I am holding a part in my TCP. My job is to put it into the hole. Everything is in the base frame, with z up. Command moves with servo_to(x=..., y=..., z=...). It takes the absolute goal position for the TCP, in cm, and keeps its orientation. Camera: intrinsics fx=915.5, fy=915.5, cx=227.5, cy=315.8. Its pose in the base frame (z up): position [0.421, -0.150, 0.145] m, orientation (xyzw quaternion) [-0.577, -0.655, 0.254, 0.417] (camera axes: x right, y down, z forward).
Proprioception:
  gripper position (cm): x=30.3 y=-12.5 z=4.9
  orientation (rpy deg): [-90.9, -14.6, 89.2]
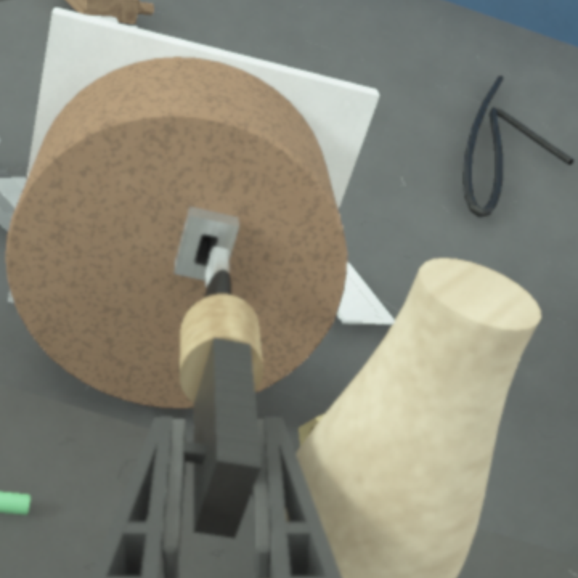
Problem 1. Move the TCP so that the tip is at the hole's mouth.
servo_to(x=29.9, y=-12.7, z=4.9)
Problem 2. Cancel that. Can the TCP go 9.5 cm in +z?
servo_to(x=30.3, y=-12.5, z=14.4)
